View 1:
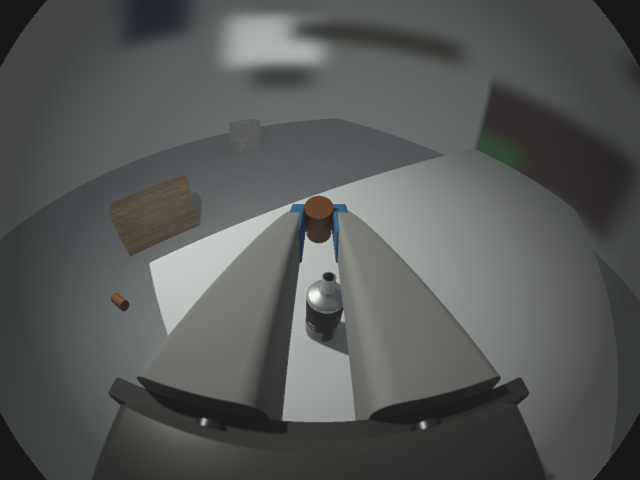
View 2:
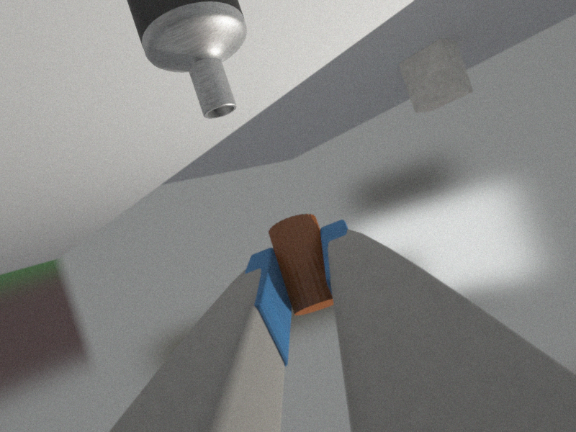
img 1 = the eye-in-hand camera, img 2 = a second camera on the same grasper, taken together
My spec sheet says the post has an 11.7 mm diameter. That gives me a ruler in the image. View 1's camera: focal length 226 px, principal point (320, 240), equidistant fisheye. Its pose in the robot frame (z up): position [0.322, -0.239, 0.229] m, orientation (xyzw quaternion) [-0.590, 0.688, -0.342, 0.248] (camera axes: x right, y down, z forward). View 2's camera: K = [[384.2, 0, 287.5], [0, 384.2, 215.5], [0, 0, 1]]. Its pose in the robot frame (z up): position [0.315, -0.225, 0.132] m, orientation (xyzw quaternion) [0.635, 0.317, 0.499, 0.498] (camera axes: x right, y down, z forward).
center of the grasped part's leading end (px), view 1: (318, 232)
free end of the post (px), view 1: (329, 276)
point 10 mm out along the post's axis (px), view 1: (330, 268)
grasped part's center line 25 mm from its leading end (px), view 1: (318, 210)
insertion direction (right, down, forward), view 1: [-0.06, 0.76, 0.64]
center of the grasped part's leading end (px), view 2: (292, 225)
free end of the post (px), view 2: (220, 111)
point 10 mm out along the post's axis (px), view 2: (229, 139)
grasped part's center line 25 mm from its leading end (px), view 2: (316, 296)
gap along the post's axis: 44.5 mm
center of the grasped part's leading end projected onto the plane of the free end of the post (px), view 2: (250, 100)
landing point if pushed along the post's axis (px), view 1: (315, 276)
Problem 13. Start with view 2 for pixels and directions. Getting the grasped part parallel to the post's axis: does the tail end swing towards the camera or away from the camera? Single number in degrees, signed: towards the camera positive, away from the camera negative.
-21
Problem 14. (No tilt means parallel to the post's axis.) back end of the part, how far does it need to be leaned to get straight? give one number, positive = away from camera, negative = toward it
+21°
